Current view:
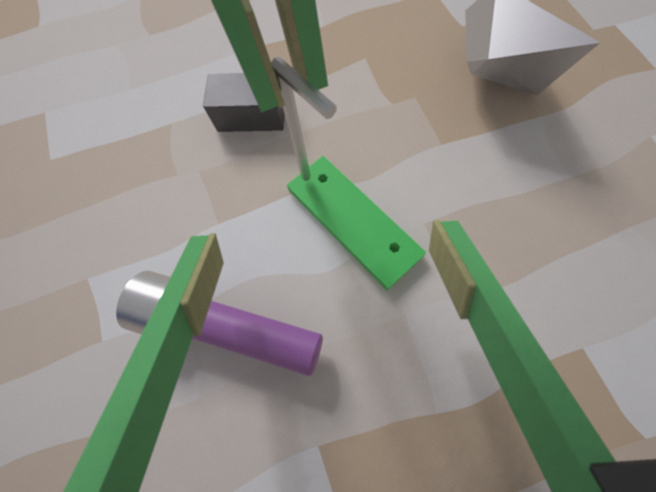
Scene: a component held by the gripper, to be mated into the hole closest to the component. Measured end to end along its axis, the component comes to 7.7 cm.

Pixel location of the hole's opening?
(322, 178)
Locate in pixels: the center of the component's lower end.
(306, 177)
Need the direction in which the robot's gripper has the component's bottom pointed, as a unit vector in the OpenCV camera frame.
[0.06, 0.32, 0.95]
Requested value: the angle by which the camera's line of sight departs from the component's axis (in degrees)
31 deg
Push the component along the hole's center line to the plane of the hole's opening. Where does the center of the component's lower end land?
(307, 180)
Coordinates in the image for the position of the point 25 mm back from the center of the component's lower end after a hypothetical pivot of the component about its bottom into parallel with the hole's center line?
(300, 150)
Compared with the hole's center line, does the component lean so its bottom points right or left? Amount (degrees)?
0 deg
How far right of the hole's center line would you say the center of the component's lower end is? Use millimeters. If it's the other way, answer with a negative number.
-9
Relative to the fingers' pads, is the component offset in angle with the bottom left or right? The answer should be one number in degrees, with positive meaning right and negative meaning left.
-3
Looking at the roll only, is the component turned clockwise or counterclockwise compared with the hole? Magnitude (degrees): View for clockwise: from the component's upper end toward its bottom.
Hard to tell from this view: somewhere between 13 deg clockwise and 15 deg counterclockwise. I'd look again from closer, or from another side.
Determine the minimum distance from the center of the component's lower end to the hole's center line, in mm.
9 mm
